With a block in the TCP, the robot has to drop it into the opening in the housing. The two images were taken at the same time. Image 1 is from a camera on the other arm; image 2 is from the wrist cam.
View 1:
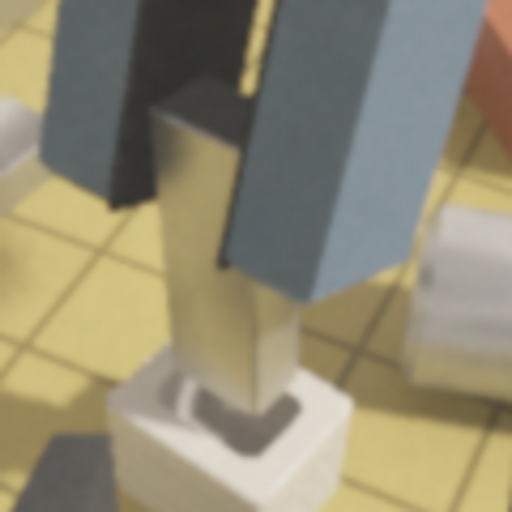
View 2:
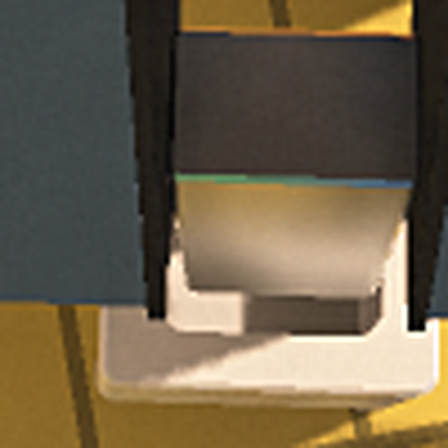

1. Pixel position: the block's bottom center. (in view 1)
(234, 373)
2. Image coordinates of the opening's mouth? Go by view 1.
(229, 400)
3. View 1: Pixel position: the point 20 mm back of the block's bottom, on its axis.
(230, 253)
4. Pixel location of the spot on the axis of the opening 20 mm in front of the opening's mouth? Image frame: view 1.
(232, 297)
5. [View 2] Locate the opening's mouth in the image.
(271, 255)
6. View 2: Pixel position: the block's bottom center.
(281, 237)
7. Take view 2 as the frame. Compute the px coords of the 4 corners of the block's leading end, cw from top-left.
(190, 176), (376, 182), (374, 299), (185, 292)
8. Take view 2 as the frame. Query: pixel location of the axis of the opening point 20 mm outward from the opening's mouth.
(302, 215)
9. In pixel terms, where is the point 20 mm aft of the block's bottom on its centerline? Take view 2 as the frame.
(287, 179)
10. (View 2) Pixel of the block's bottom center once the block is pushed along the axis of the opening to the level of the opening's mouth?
(274, 246)
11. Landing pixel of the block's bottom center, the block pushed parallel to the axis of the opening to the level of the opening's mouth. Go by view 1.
(233, 398)
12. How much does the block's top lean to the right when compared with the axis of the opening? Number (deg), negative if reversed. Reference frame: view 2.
-5
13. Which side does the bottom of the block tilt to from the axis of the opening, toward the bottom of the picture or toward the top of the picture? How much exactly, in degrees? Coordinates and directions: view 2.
Down, 3°
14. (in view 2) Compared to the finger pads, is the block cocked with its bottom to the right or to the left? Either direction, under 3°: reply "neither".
neither
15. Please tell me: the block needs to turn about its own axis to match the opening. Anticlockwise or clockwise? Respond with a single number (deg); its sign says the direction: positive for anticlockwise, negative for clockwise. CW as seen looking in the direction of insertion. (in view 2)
1
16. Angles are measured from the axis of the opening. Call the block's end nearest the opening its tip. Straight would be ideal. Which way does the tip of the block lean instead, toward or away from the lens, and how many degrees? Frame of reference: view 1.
Toward the lens, 5°
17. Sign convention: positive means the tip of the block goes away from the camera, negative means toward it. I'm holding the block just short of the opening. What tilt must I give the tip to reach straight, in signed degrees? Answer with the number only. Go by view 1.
5
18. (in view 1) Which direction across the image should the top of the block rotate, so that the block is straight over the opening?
Right
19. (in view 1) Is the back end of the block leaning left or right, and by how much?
Left, 3°
